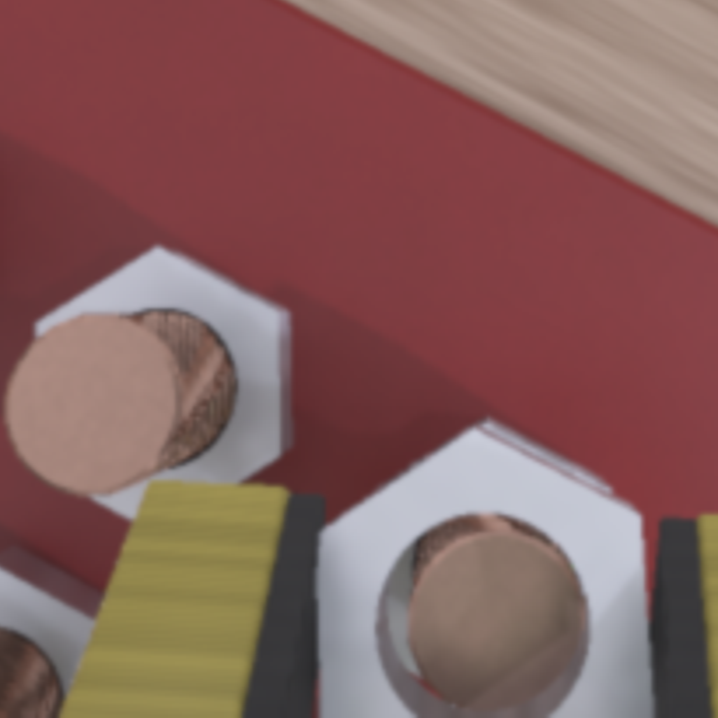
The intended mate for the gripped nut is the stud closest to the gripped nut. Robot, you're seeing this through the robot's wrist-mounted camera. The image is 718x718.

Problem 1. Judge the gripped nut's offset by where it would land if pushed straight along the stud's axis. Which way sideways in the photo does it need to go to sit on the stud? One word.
right
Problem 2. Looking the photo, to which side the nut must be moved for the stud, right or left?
Right
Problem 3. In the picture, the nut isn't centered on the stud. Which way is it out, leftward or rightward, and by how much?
Leftward, 0.7 mm
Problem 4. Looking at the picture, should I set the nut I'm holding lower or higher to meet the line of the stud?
lower
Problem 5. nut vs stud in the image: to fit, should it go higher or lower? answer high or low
low
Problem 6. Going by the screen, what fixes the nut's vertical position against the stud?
Bring it lower
